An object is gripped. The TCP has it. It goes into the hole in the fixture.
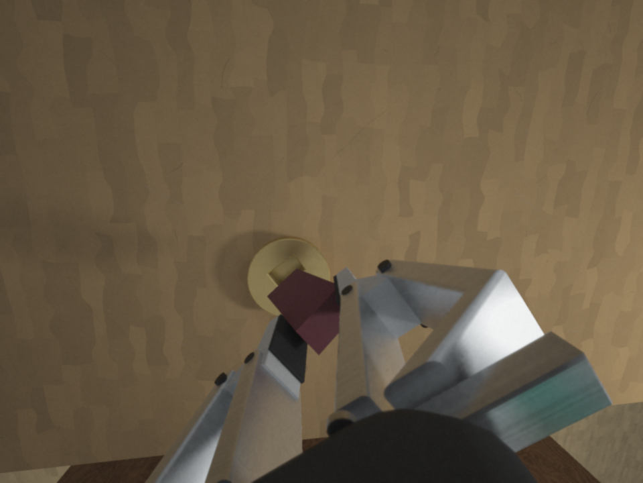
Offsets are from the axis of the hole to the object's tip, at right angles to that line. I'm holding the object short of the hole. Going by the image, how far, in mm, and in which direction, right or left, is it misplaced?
2.7 mm, right

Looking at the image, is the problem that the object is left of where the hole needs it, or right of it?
It's right of it.

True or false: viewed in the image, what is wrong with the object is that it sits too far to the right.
True

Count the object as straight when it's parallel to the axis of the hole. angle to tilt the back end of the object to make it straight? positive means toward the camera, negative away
-10.3°

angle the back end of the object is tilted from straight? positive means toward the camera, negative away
+10.3°

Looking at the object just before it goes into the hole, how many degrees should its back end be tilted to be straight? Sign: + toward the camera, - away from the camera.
-10.3°

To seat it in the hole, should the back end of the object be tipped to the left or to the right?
left

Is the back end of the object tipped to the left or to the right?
right

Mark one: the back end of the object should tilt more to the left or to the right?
left
